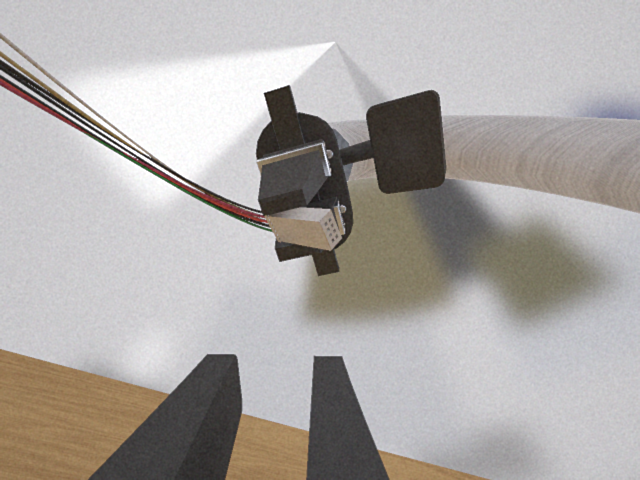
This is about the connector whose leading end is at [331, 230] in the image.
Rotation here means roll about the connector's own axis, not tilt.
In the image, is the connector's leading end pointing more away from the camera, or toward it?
toward
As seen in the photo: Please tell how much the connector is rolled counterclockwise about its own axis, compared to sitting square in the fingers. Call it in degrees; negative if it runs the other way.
13
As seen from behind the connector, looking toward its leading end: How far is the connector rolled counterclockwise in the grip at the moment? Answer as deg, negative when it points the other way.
-13
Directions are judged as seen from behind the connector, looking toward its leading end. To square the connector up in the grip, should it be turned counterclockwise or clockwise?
counterclockwise
